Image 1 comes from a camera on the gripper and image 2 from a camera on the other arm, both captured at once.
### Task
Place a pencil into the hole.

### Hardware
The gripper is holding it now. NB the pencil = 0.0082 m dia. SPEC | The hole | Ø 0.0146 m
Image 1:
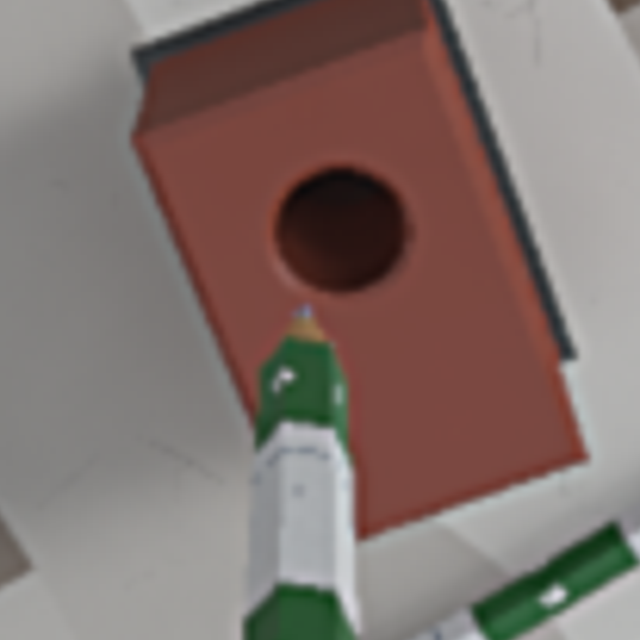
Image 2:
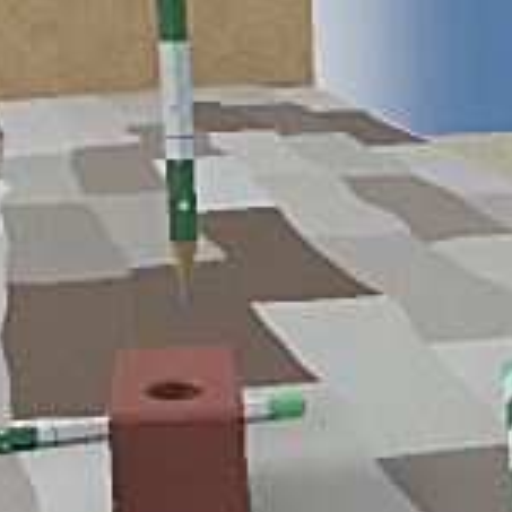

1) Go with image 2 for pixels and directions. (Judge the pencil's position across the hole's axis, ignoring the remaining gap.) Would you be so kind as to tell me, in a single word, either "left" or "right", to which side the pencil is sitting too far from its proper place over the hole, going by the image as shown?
right
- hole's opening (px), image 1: (340, 234)
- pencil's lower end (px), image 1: (303, 311)
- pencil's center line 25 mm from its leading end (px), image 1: (302, 404)
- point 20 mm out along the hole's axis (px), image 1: (343, 293)
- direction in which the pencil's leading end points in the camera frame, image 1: [0.01, -0.29, 0.96]
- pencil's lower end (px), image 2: (187, 305)
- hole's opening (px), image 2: (175, 388)
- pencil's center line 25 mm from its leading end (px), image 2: (182, 210)
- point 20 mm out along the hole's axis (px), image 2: (172, 317)
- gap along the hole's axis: 23 mm
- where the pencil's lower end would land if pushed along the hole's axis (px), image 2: (190, 389)
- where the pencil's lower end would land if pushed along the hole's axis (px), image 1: (303, 241)
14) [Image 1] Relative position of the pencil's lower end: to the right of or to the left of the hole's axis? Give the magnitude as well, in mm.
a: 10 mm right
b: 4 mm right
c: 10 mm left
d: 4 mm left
d
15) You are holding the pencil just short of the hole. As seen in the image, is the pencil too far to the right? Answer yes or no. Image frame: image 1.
No
